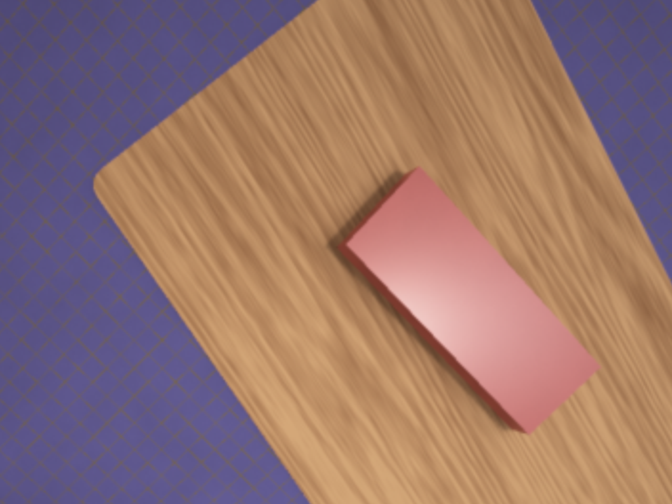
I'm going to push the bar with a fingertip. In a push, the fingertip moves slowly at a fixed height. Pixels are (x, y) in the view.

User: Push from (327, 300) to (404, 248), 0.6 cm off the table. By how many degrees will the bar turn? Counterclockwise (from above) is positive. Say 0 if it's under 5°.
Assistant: -19
